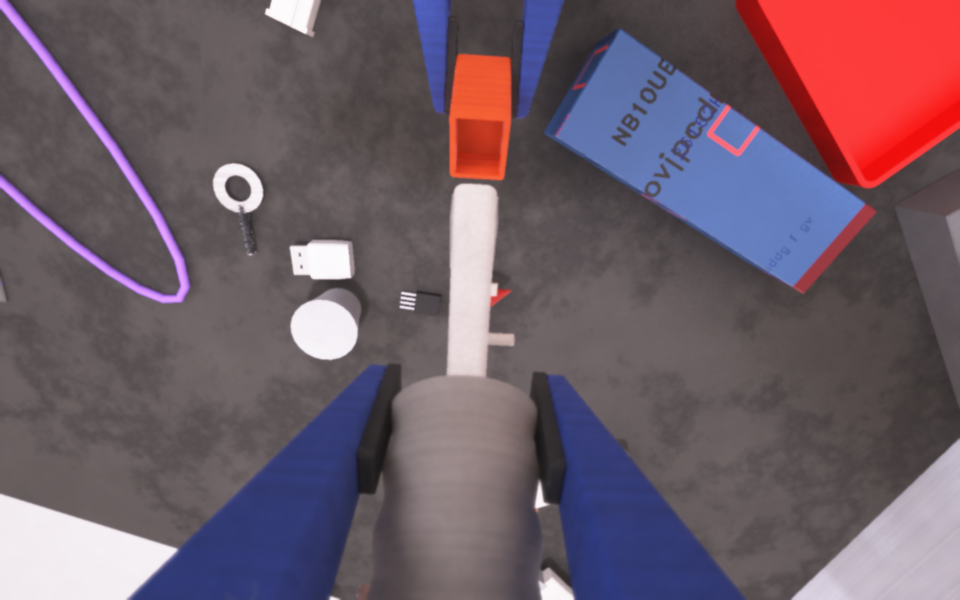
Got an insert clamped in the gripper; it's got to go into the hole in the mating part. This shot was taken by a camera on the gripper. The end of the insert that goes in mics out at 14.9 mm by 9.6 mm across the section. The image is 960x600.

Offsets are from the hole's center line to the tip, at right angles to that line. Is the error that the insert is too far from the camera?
Yes

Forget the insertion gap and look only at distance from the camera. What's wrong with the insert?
Too far from the camera.

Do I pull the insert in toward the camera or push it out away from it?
Pull it in toward the camera, 1 mm.

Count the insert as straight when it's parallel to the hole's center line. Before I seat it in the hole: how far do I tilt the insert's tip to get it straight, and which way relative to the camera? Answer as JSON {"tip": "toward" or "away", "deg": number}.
{"tip": "toward", "deg": 5}
